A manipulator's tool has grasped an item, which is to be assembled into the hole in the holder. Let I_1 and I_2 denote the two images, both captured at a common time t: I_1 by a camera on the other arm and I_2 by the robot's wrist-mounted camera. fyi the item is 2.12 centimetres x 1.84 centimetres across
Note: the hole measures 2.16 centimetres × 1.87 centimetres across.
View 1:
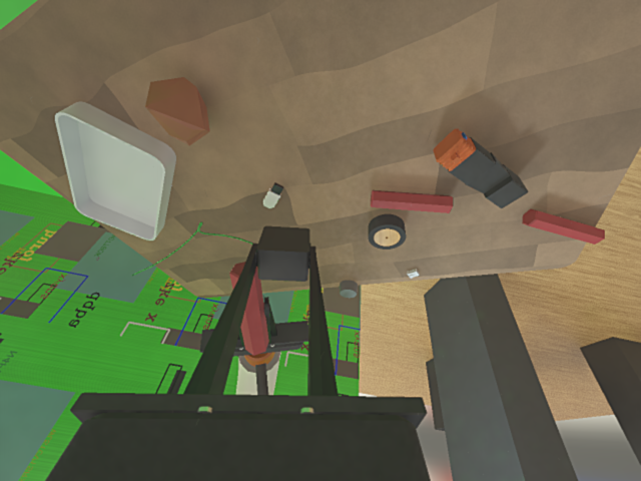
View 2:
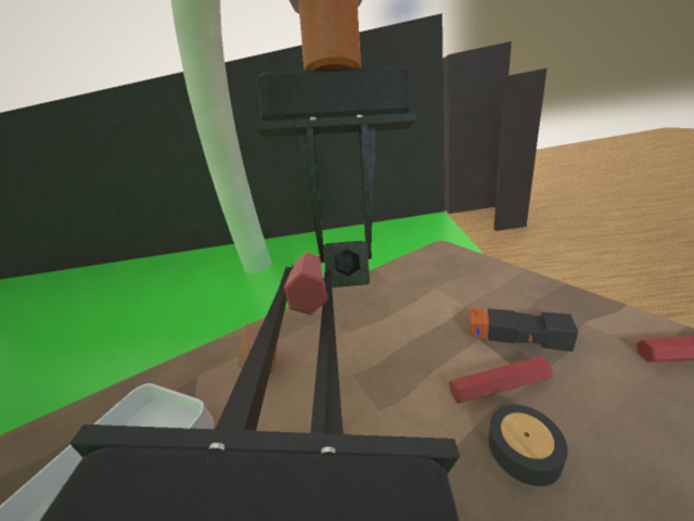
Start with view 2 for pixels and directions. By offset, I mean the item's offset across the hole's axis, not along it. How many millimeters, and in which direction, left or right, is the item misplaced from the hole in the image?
30.0 mm, left

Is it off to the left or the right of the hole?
left
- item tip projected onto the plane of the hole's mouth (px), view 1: (244, 267)
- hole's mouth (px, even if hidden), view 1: (285, 268)
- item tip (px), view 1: (244, 268)
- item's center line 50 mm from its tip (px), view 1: (252, 316)
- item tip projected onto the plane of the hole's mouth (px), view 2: (309, 264)
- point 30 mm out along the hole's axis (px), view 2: (349, 269)
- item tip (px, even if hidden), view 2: (308, 265)

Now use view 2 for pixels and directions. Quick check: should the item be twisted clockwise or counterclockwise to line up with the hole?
clockwise

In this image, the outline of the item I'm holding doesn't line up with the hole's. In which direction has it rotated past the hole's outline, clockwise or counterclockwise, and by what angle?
Counterclockwise, 7°.

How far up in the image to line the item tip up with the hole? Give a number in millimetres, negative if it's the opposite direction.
0.9

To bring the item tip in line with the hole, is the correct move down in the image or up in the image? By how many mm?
up, 0.9 mm
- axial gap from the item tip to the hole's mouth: 0.8 mm
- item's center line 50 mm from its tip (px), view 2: (307, 277)

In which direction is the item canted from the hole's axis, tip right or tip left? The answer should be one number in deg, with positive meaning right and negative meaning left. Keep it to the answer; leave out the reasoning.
-4
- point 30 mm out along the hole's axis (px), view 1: (285, 298)
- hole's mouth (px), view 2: (347, 263)
